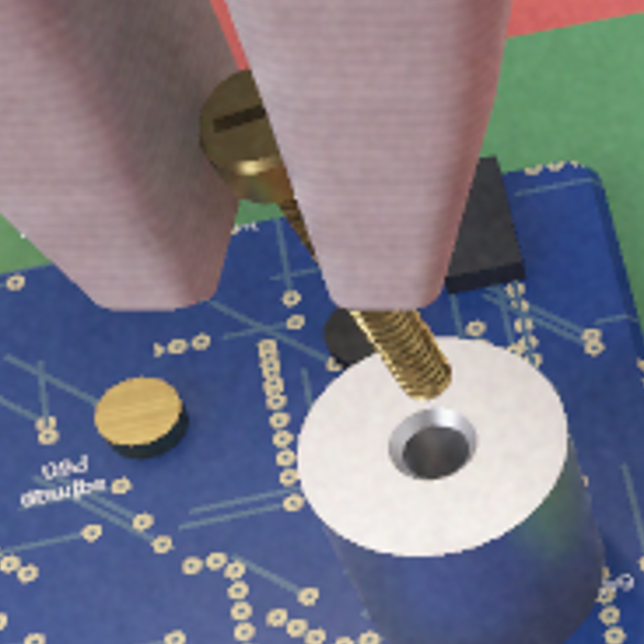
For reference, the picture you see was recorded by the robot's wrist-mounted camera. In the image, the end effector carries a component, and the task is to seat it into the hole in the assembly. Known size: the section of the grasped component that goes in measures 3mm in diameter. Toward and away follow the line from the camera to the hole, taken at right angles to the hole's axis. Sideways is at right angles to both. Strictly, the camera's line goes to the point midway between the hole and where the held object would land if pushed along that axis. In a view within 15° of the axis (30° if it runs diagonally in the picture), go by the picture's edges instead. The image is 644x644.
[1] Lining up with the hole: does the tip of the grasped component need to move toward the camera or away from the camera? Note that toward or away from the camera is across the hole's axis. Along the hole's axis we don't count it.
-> Away

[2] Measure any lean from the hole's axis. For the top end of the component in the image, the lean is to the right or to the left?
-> left

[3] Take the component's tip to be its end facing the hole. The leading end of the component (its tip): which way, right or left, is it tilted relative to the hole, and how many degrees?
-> Right, 9°

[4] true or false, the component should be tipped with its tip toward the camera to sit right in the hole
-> true

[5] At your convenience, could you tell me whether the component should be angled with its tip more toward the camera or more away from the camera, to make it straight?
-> Toward
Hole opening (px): (432, 444)
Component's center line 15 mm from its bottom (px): (294, 173)
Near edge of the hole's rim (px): (442, 469)
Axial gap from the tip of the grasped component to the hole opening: 10 mm
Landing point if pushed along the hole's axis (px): (476, 504)
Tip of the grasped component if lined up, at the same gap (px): (380, 314)
